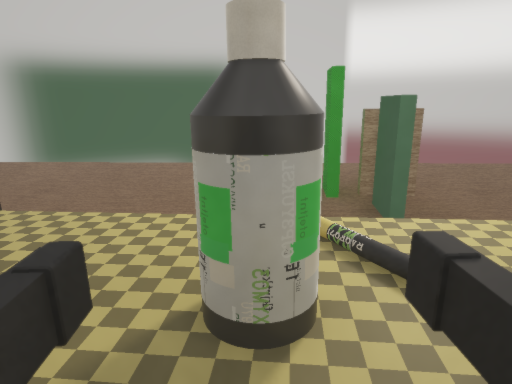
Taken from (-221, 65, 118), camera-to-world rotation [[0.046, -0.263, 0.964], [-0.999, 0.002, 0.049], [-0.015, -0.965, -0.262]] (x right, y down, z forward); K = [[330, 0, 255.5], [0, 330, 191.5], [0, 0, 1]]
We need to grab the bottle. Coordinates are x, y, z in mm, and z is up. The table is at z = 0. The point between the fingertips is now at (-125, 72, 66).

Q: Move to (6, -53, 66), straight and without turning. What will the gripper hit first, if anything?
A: The bottle

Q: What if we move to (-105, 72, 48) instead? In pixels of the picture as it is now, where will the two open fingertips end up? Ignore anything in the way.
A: (122, 289) and (383, 281)

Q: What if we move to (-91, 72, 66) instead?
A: (132, 234) and (375, 227)
